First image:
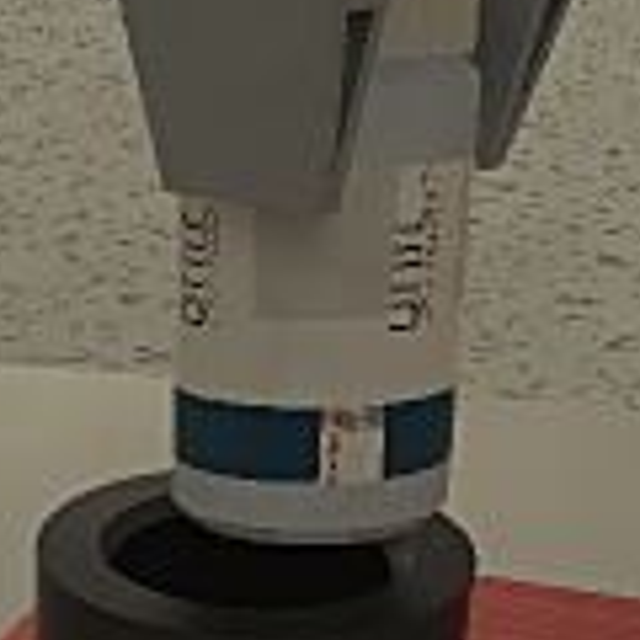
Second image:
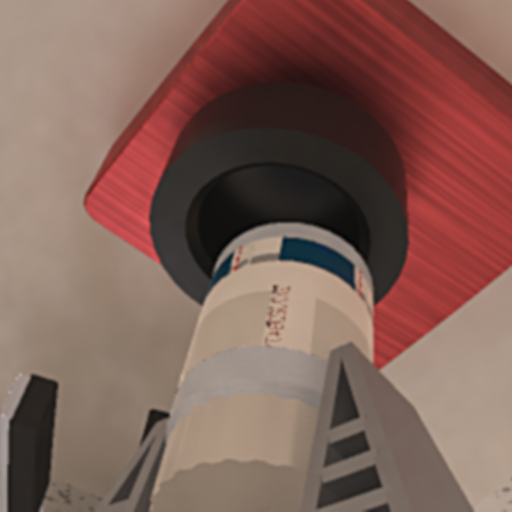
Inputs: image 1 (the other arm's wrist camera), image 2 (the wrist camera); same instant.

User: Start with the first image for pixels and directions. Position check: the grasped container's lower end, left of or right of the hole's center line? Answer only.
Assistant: Right
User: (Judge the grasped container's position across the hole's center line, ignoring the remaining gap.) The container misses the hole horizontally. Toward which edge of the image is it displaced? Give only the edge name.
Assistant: right
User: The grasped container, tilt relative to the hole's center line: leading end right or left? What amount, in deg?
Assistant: Right, 2 deg
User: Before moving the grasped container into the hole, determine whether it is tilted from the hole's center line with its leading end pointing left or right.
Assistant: Right
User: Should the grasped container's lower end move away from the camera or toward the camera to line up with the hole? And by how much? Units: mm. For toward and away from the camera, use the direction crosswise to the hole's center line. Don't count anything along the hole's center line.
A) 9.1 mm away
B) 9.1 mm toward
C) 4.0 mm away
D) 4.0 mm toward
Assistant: C
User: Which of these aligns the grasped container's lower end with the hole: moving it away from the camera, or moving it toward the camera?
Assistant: Away
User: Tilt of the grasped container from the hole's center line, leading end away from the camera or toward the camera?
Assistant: Toward
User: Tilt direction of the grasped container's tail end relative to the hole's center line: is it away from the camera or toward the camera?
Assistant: Away
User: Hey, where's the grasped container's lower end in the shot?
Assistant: (307, 511)
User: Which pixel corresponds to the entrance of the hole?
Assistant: (253, 543)
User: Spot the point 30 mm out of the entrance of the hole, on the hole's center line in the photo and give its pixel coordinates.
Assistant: (272, 271)
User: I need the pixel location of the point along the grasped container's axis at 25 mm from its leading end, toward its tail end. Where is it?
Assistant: (318, 270)
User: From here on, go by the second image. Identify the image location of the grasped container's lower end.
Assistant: (293, 285)
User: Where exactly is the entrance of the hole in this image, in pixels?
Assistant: (276, 240)
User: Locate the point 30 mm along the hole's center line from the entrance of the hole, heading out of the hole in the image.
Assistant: (255, 357)
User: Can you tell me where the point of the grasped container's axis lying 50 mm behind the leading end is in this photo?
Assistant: (262, 490)
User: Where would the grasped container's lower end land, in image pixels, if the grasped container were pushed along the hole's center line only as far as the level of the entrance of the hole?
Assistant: (296, 265)
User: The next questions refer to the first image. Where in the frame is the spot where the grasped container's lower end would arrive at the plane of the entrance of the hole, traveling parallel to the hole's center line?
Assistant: (303, 560)
